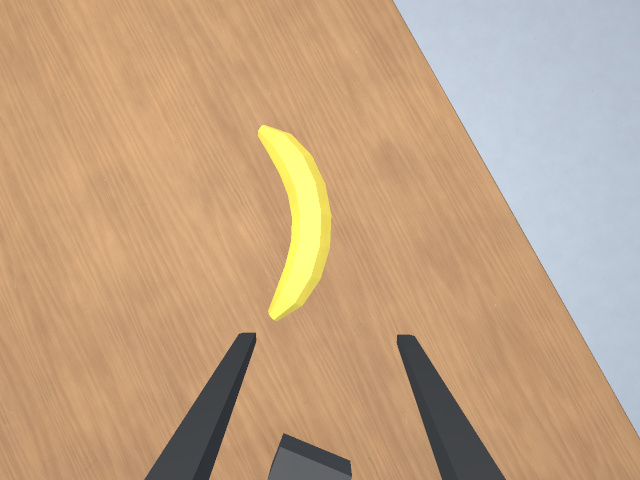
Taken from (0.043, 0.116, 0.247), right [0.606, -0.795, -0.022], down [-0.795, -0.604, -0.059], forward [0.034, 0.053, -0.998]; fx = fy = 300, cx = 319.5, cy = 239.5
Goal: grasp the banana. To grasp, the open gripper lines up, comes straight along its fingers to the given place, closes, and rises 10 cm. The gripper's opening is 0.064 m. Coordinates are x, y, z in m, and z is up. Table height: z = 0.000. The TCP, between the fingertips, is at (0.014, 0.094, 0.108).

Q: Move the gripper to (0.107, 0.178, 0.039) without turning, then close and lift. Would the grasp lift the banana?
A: No

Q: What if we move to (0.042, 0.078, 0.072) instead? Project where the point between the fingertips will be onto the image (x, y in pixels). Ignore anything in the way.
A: (377, 298)

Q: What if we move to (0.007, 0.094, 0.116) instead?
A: (316, 354)
